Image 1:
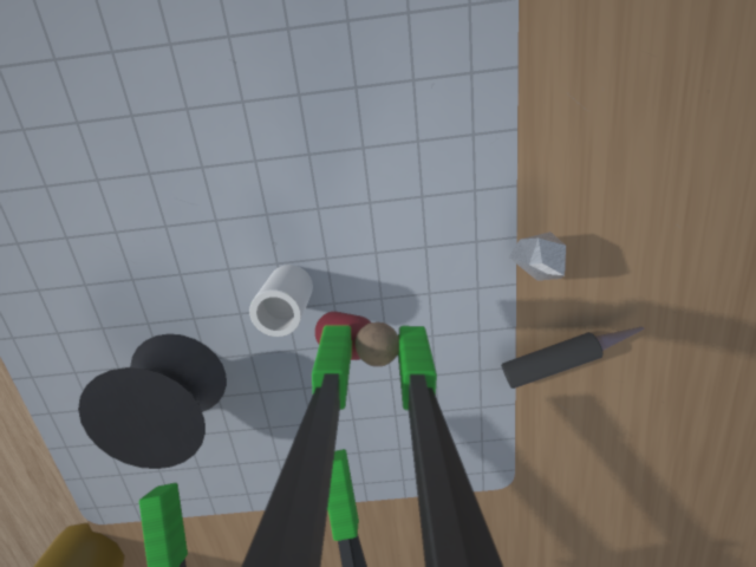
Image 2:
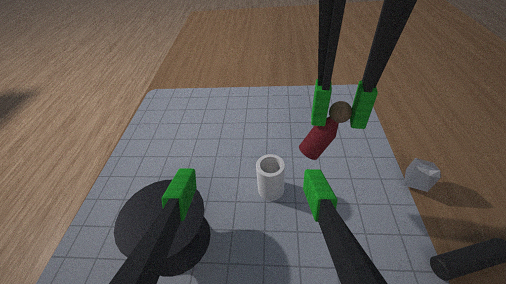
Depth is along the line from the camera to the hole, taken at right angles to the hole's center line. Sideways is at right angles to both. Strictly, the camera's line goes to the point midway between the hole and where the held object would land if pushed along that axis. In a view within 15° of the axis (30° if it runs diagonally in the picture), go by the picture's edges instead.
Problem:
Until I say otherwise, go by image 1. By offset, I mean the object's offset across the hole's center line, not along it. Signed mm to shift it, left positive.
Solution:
27.1 mm

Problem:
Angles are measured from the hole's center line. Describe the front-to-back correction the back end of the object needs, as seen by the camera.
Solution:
Leaning away from the camera

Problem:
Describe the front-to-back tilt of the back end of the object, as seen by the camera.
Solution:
Leaning toward the camera

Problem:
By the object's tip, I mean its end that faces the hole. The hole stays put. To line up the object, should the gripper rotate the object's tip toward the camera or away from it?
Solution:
Rotate the tip 29.2° toward the camera.

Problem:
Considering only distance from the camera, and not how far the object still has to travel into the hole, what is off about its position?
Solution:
It is too close to the camera

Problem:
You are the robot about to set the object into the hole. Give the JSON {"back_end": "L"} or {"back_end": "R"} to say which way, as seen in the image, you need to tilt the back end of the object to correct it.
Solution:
{"back_end": "L"}

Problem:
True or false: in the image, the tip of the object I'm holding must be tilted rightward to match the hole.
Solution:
True
